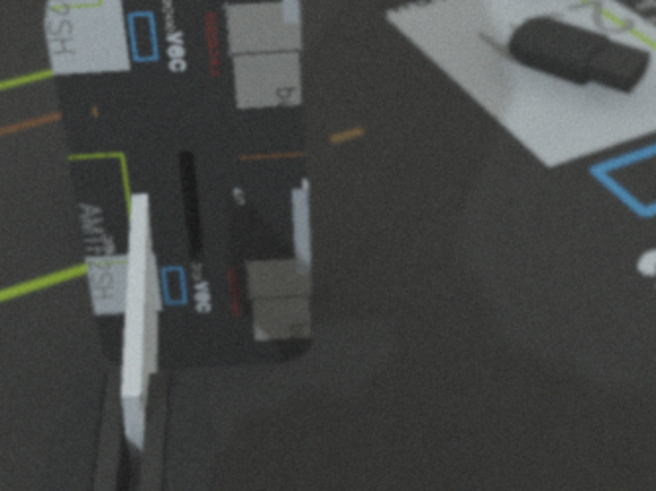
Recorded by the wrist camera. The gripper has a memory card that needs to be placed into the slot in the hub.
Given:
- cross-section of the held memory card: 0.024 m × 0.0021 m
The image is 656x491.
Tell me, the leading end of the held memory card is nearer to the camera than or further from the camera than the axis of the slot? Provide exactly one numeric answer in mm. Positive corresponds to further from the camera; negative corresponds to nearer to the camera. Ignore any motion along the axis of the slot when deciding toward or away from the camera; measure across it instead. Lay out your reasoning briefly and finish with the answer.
Leading end at x=145, y=258, slot at x=191, y=209
Gap along the axis ≈ 22.4 mm
Pushed straight in, it lands at x=154, y=158
Its miss has a component of 48.8 px nearer to the camera
Scale that way ≈ 4.69 px/mm
Offset = 48.8 / 4.69 = 10.4 mm
=> -10.4

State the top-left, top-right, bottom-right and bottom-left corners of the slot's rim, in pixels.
x=177, y=151, x=193, y=150, x=205, y=262, x=190, y=263

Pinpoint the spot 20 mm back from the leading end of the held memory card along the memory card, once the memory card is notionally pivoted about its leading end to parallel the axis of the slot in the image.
x=134, y=377

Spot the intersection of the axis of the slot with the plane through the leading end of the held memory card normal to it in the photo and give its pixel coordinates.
x=188, y=313
